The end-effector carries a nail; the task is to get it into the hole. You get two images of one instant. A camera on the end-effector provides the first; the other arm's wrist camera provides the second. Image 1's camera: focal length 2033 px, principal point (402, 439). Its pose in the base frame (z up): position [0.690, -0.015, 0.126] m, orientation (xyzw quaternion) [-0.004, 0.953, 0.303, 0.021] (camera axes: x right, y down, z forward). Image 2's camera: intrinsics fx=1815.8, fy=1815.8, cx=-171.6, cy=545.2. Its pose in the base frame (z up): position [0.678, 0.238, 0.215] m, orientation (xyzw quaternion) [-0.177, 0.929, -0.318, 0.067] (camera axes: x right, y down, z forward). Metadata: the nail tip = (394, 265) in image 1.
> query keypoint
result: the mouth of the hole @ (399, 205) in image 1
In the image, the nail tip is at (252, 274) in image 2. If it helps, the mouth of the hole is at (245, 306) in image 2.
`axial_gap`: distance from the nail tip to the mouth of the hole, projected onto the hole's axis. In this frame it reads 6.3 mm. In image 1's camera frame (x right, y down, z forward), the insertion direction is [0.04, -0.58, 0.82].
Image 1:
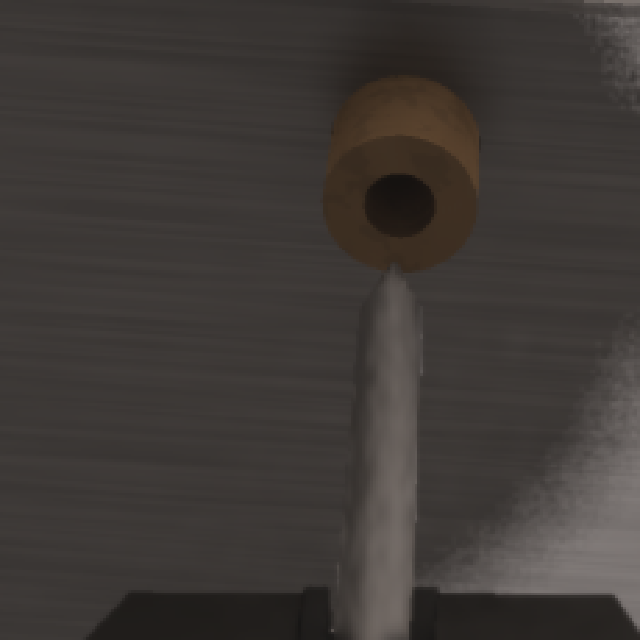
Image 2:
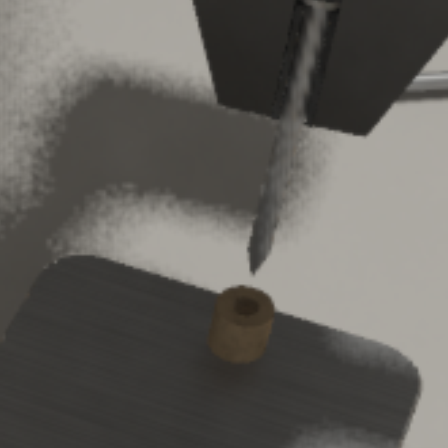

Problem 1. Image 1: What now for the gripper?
It's lined up and straight, so slide it straight in.
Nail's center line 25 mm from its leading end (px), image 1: (375, 575)
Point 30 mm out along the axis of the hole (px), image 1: (369, 542)
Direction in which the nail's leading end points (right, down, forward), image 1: [0.03, -0.60, 0.80]
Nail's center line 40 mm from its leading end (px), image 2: (310, 47)
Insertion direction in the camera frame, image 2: [0.01, 0.61, 0.79]
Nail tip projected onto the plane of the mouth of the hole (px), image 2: (245, 306)
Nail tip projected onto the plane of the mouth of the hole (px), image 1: (399, 207)
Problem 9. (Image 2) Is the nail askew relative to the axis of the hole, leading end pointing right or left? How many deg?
Left, 1°
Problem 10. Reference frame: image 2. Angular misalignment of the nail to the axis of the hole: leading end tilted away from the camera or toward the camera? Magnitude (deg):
Away, 2°
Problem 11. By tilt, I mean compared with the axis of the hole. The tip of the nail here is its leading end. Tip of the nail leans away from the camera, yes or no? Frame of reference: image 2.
Yes
